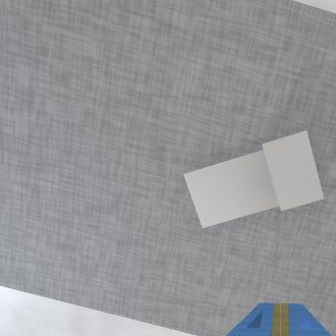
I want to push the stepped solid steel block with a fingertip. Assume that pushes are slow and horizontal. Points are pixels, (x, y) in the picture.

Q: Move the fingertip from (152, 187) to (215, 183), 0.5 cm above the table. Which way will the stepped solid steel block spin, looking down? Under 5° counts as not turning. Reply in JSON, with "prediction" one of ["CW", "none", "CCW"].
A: {"prediction": "none"}
